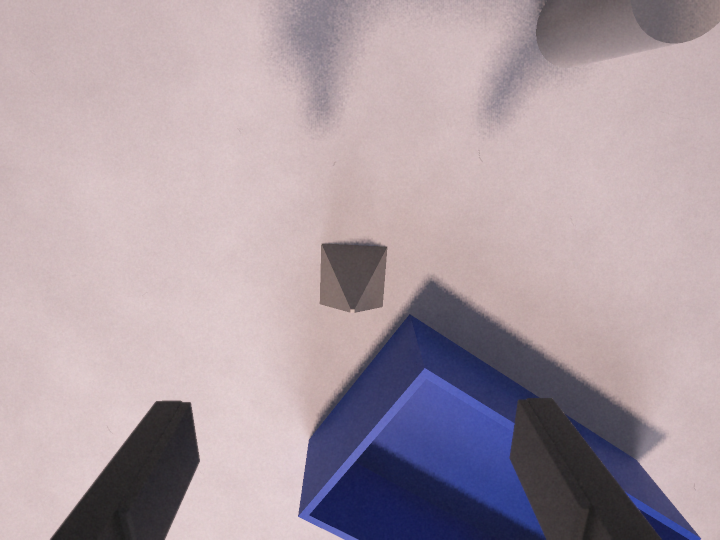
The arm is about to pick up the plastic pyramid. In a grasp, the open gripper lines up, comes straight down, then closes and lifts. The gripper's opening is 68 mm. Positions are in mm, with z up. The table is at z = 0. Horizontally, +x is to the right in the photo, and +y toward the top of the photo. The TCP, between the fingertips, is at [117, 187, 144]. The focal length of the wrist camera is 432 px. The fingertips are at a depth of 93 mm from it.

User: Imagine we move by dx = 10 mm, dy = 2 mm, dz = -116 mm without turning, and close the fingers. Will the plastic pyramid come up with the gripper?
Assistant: No.

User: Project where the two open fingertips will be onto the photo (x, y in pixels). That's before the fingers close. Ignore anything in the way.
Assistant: [303, 257] and [448, 256]
